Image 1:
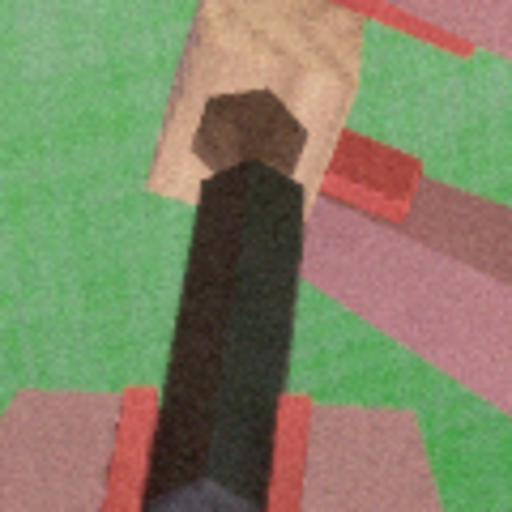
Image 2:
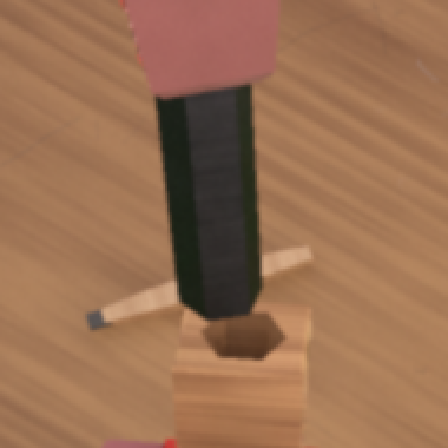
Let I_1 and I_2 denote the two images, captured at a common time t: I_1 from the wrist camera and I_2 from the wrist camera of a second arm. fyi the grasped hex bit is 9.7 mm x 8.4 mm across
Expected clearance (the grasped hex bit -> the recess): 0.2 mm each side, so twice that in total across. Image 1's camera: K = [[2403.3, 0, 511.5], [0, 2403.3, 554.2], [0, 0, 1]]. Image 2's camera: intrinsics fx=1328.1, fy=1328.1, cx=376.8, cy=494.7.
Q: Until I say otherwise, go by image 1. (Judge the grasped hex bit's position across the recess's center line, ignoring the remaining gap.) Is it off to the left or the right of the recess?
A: right

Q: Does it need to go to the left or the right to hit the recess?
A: left

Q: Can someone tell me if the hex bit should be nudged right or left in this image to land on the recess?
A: It should be nudged left.

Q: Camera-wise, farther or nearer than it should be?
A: Farther

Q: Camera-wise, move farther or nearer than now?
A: Nearer

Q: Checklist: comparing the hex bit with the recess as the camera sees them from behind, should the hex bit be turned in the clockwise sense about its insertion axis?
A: Yes

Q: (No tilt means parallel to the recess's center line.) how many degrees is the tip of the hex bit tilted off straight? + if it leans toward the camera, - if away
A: +3°

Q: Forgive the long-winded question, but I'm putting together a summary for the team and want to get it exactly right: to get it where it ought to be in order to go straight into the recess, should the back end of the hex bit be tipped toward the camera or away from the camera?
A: Toward
